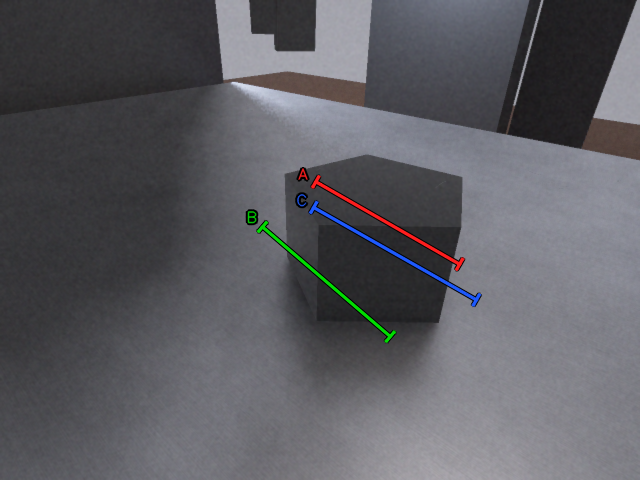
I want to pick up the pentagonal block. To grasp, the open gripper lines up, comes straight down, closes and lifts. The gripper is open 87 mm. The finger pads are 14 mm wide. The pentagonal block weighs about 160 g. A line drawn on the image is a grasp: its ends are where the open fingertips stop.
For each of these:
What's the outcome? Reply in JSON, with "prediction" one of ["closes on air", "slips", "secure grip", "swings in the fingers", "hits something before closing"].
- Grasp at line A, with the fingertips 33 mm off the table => {"prediction": "secure grip"}
